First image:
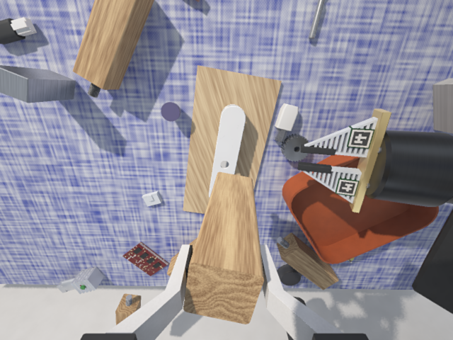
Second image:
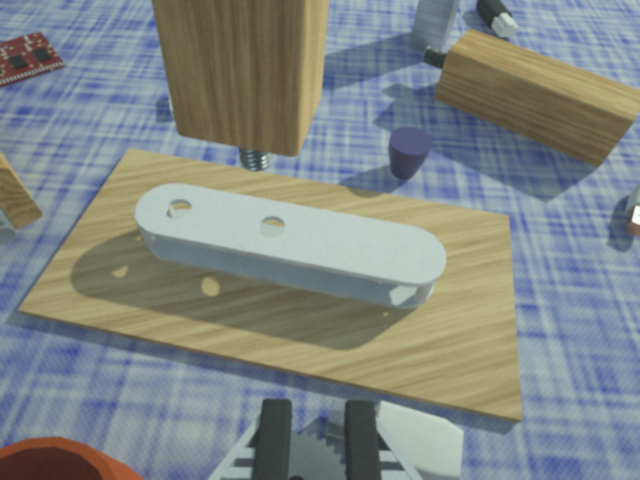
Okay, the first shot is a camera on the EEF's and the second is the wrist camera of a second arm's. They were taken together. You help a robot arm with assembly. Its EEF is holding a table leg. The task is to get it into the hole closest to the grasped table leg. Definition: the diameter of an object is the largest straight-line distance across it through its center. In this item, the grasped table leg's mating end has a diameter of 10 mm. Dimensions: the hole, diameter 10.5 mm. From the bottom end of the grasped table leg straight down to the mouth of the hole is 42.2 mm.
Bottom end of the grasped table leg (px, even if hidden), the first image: (232, 182)
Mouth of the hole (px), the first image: (224, 164)
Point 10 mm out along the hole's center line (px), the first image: (224, 168)
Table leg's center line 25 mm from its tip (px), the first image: (231, 194)
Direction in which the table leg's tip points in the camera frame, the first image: [0.09, -0.34, 0.94]
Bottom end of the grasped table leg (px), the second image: (256, 162)
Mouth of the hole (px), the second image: (271, 226)
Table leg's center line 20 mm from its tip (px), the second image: (253, 103)
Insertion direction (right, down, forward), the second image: [-0.04, 0.59, 0.81]
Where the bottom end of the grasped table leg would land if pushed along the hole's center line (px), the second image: (265, 242)
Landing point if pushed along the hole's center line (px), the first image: (231, 166)
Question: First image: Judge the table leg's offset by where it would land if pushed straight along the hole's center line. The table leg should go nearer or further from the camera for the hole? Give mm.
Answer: Nearer, 2.1 mm.
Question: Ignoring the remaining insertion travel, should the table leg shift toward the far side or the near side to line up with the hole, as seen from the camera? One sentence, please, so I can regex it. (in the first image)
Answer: It should shift toward the near side.
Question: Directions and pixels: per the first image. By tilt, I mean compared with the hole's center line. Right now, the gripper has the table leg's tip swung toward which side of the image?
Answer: Right
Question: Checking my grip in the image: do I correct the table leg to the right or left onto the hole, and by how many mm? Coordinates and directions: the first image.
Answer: Left, 8.0 mm
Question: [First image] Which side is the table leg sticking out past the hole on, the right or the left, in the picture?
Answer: right
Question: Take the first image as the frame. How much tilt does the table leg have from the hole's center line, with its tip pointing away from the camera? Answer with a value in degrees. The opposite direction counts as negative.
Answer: 2.5
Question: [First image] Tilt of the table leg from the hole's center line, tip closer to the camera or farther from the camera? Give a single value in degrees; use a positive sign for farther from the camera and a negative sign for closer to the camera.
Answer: 2.5
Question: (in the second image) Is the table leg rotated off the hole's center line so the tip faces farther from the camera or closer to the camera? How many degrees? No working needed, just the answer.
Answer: 4.4° closer
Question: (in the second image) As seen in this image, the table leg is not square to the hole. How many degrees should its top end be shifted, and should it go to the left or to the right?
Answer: 3.1 degrees, to the left
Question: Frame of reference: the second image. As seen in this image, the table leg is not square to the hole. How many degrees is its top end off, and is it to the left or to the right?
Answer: 3.1 degrees, to the right
